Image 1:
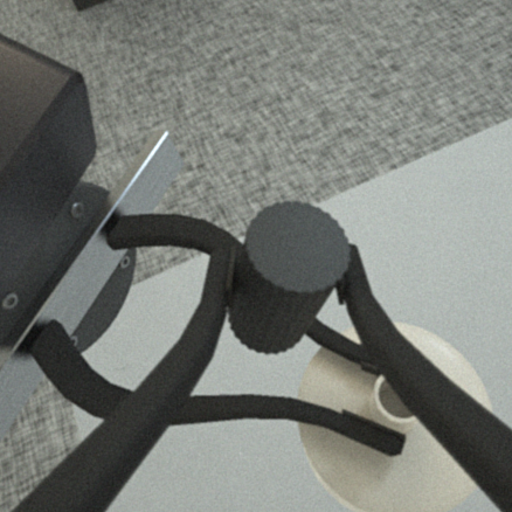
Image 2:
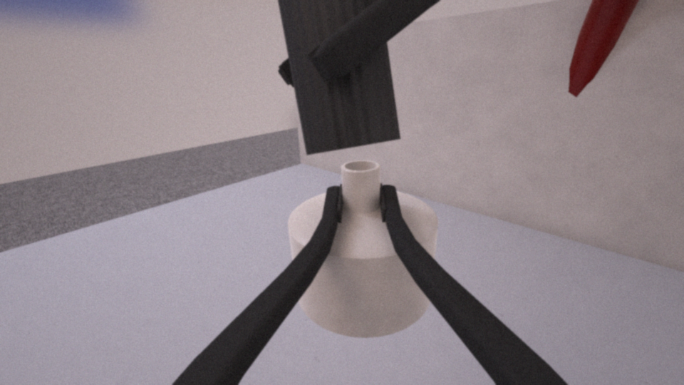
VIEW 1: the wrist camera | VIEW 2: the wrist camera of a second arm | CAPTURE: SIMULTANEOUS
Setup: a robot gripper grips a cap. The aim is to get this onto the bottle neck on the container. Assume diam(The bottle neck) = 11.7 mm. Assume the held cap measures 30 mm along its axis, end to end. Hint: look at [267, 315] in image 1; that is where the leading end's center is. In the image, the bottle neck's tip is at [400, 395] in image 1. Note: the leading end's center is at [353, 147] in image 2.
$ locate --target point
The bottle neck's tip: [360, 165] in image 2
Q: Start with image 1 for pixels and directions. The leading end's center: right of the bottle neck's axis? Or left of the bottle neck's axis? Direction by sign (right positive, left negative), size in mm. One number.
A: -29

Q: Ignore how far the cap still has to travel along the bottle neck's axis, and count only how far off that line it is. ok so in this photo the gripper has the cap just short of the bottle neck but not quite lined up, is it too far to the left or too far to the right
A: too far to the left
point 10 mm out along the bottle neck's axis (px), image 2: [359, 132]
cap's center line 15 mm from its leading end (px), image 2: [339, 63]
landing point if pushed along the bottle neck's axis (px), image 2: [355, 211]

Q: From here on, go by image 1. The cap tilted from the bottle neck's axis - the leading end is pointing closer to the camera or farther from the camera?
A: closer

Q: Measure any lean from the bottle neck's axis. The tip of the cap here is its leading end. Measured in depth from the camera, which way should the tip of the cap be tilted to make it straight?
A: Away from the camera

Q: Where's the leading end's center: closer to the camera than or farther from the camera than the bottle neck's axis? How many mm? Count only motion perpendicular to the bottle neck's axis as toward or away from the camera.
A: 11 mm farther
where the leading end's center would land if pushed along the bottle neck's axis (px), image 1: [273, 336]

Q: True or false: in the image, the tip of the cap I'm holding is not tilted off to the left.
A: False

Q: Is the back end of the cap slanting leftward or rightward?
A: It slants rightward.
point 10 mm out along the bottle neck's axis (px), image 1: [407, 384]
